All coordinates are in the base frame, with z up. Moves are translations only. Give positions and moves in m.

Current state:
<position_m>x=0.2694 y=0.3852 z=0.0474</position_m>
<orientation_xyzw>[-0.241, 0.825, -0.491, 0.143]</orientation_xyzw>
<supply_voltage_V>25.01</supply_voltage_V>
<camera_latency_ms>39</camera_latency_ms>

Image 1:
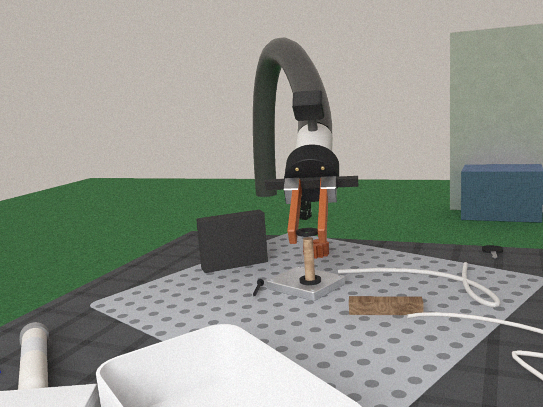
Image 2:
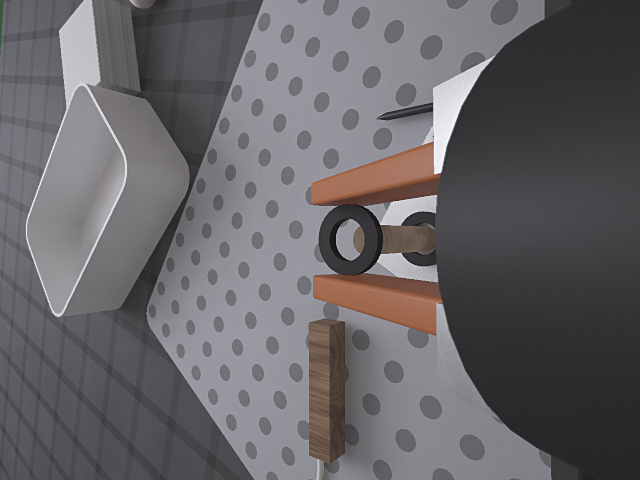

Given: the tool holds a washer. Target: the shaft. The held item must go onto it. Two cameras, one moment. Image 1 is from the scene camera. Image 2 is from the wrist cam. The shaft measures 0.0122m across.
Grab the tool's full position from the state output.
x=0.2694 y=0.3852 z=0.0474
